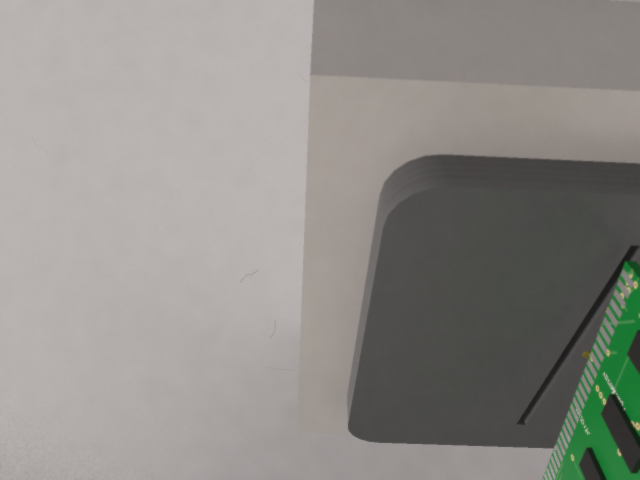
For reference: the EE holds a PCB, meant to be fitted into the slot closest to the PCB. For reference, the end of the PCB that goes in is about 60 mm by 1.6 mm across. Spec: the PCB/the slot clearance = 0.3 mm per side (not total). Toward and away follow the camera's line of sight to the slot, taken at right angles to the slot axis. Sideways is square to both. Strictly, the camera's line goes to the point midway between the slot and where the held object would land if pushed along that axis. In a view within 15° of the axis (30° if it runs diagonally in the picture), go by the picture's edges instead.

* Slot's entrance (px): (567, 352)
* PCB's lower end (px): (579, 389)
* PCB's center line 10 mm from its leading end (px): (602, 435)
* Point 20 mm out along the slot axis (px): (603, 452)
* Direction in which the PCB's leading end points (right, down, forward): [0.01, -0.56, 0.83]
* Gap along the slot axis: 8 mm
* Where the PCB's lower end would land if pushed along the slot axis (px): (567, 353)
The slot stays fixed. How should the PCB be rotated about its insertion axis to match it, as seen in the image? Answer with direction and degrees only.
clockwise 3 degrees
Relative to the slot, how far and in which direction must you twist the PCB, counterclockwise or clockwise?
Twist it 3° clockwise.
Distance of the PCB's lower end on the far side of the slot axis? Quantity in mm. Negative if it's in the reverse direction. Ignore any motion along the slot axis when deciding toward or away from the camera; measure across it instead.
0
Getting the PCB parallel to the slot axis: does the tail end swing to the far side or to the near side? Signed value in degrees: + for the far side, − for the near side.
10
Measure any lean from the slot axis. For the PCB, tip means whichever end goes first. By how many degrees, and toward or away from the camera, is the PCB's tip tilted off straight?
10 degrees, away from the camera.
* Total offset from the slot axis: 0 mm
